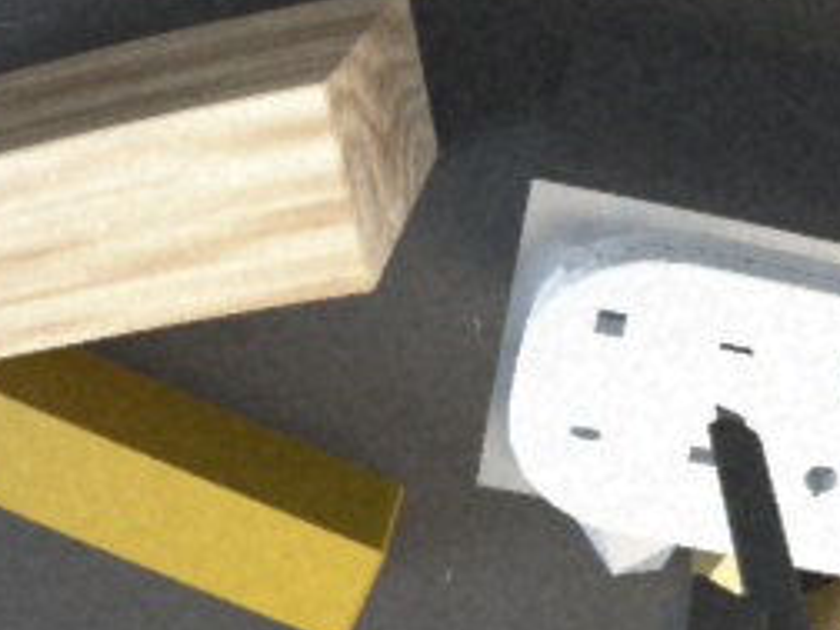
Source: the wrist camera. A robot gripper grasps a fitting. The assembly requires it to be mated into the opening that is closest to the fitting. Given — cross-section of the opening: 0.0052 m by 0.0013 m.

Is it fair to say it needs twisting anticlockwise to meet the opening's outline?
Yes
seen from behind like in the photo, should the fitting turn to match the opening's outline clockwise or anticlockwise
anticlockwise
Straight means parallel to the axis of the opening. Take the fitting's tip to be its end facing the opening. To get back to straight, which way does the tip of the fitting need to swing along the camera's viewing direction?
Away from the camera
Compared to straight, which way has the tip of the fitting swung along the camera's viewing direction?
Toward the camera
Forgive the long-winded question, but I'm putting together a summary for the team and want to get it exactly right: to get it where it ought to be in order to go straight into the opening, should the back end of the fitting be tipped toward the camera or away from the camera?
Toward
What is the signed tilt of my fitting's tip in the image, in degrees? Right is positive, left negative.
-9°
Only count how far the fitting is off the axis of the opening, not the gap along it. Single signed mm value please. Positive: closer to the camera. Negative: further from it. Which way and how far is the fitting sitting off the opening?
5
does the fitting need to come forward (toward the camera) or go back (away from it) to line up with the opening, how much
back, 5 mm
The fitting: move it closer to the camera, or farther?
Farther
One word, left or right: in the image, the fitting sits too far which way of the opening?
left
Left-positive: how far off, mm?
1 mm
